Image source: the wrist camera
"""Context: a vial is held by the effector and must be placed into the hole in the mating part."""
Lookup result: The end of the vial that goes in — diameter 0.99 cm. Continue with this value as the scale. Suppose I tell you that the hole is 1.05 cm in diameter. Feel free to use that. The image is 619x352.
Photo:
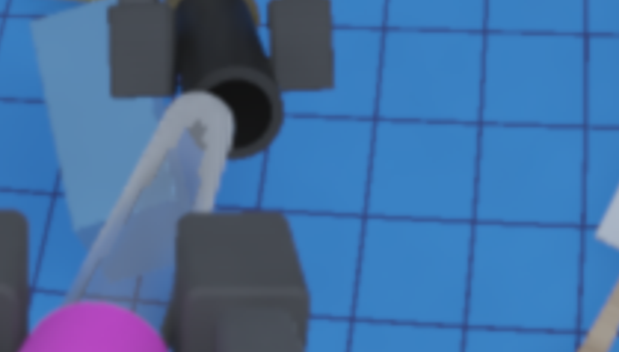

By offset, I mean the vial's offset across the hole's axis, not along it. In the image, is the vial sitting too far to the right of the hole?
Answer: No

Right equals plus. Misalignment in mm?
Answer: -5.3 mm

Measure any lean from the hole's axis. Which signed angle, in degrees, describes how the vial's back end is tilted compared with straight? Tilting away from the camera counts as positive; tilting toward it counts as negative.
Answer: -9°

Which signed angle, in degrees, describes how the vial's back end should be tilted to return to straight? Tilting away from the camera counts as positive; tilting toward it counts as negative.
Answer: +9°

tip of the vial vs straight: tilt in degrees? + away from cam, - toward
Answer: +9°

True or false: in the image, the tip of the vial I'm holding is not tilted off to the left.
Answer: True

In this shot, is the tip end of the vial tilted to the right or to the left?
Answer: It's tilted to the right.
